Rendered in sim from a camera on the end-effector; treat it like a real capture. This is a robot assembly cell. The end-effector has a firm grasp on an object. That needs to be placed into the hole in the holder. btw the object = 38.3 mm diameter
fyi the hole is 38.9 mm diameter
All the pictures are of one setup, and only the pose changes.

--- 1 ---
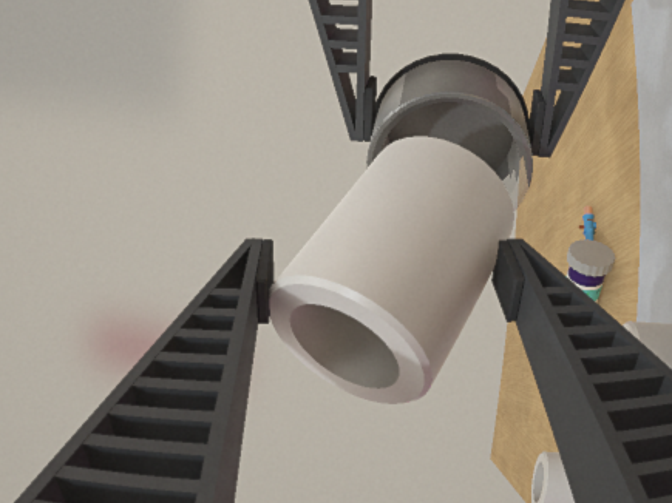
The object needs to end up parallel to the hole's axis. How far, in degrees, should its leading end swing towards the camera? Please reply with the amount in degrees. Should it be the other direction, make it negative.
-10
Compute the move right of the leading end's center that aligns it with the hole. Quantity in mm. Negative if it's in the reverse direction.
2.0
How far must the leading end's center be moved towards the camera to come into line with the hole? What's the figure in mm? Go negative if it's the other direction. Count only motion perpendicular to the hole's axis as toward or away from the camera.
-2.1

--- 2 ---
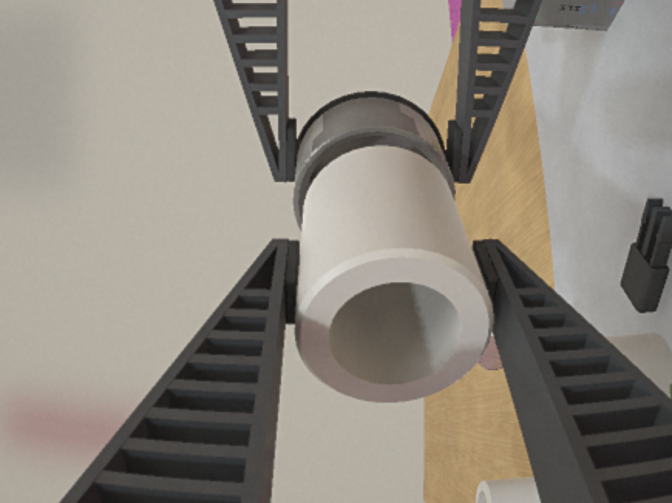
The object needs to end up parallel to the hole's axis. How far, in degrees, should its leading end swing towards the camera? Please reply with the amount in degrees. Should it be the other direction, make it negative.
0
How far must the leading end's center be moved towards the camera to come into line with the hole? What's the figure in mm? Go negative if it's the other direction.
-5.3

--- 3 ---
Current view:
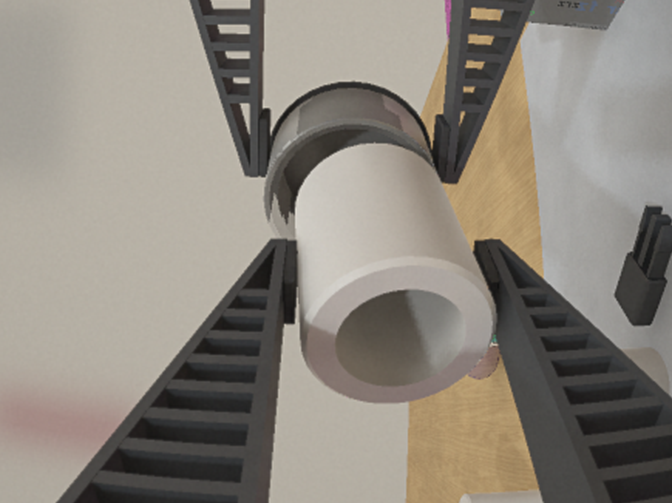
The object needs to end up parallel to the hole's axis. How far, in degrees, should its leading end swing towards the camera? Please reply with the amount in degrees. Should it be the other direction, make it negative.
-3
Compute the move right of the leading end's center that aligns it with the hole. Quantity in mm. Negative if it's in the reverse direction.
-4.4
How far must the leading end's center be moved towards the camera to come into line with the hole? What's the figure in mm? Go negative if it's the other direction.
1.0

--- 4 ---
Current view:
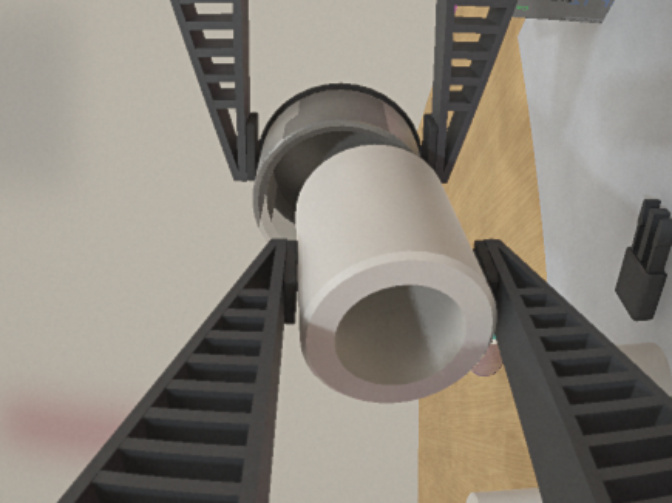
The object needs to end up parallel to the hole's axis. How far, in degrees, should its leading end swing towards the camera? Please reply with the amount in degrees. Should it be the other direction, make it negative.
-1
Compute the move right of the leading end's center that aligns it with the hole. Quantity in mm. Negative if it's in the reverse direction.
-7.5
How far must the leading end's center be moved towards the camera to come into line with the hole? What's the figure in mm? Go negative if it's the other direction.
1.5

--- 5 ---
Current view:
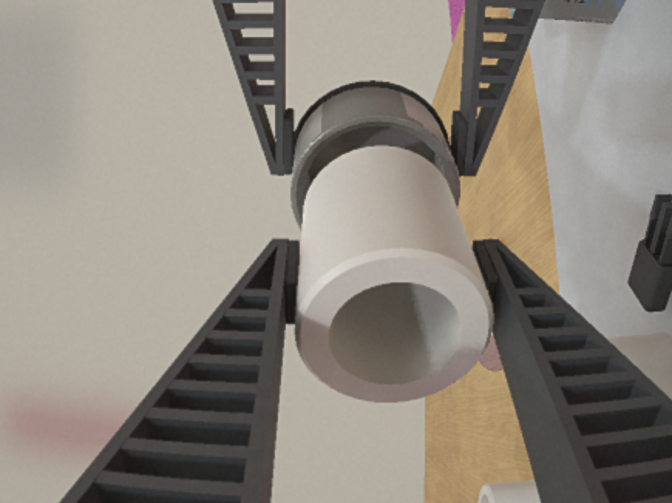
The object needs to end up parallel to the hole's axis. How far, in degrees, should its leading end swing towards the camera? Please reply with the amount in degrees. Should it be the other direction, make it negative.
0
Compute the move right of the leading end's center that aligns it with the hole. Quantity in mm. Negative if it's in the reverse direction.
0.0
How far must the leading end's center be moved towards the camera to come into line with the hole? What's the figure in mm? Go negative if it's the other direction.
0.0

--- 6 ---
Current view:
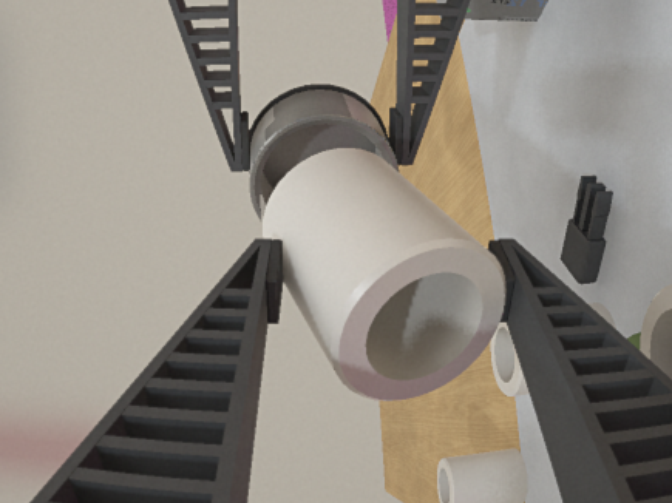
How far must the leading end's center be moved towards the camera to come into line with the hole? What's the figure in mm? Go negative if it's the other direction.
-7.2

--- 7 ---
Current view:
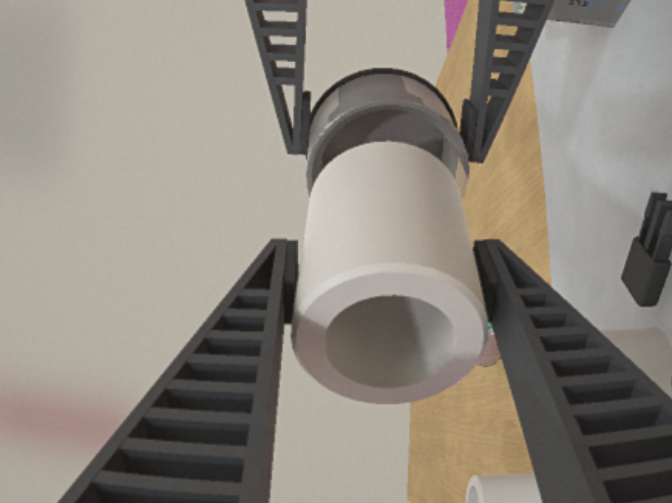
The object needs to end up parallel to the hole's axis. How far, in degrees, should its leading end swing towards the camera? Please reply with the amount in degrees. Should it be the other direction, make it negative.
-4
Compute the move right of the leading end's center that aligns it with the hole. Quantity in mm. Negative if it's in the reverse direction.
2.4
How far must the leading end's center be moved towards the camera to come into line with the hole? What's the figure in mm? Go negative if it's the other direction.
-0.7

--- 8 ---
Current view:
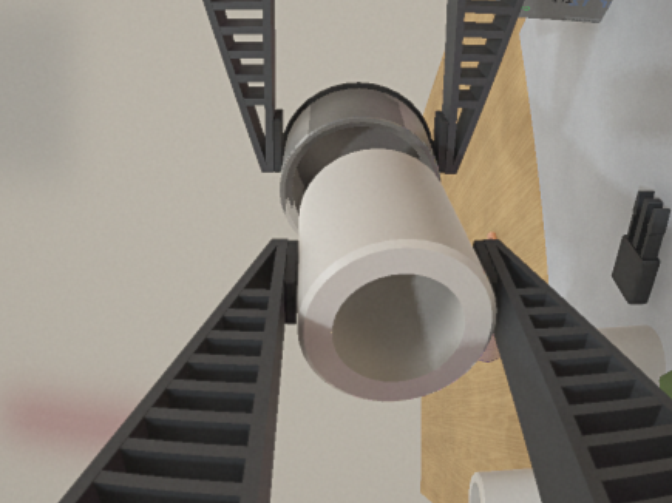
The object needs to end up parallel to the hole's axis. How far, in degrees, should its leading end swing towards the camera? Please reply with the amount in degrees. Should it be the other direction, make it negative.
3
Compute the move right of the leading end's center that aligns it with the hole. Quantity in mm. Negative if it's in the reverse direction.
-2.9
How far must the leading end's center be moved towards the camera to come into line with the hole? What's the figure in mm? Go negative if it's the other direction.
-2.2
